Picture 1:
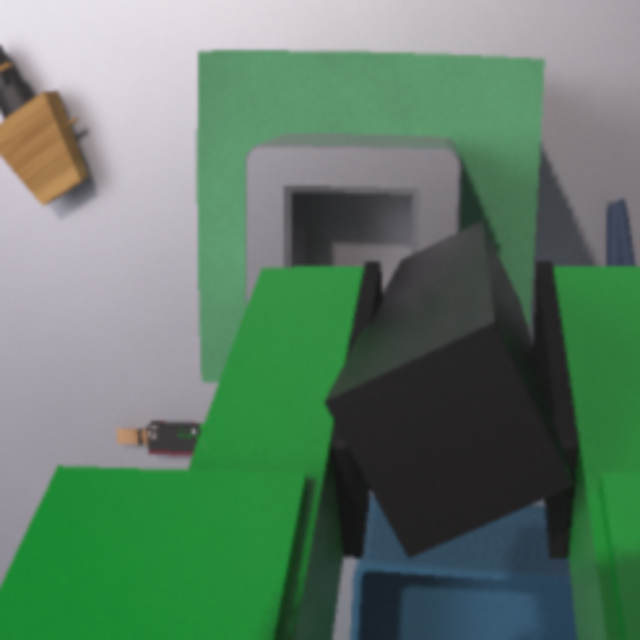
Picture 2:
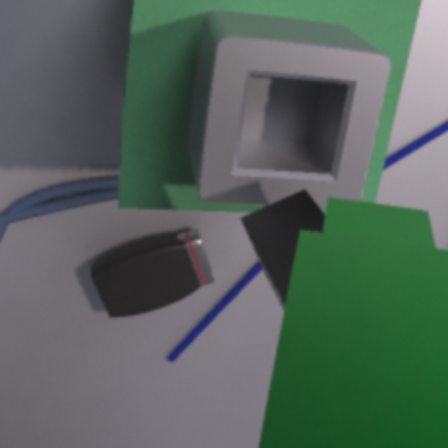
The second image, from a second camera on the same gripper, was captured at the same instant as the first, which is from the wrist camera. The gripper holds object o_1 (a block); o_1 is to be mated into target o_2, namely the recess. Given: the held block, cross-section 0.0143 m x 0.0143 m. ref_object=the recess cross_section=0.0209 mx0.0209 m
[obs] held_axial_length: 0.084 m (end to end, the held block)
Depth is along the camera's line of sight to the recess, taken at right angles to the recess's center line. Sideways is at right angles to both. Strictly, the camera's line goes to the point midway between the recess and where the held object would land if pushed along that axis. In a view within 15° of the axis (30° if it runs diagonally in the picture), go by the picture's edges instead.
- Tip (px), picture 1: (460, 280)
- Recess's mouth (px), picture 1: (350, 254)
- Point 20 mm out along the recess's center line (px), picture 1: (338, 278)
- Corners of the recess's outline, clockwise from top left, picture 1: (290, 192), (412, 195), (409, 315), (290, 311)
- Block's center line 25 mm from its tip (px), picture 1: (459, 308)
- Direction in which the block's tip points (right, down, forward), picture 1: [0.00, -0.21, 0.98]
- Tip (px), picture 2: (284, 231)
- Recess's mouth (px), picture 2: (293, 127)
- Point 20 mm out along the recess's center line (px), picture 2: (314, 161)
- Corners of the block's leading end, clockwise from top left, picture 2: (239, 217), (304, 188), (326, 245), (264, 273)
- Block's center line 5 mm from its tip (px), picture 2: (290, 241)
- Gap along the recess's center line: 11.8 mm
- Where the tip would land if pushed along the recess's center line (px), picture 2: (274, 207)
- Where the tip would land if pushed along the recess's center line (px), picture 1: (459, 265)

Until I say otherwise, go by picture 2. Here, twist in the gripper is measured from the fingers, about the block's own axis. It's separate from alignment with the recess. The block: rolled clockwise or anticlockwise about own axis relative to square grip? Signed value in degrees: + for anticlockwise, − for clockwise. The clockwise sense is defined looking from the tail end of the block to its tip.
26

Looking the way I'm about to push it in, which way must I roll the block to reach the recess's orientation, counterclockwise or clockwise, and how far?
Clockwise, 28°.

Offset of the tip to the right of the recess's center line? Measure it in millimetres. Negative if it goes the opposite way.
-11.6

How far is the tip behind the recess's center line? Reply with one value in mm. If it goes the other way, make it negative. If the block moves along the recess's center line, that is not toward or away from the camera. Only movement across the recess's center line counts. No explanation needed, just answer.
14.9

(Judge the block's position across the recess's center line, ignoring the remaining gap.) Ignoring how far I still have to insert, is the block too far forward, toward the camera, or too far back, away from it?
It's too far back.

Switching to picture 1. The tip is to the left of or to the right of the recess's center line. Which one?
Right

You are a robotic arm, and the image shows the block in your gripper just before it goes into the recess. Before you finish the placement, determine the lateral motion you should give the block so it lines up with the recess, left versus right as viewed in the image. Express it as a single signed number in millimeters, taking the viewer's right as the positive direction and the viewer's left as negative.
-18.7 mm

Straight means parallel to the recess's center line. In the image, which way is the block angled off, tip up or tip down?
Tip down

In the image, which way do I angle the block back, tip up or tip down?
Tip up
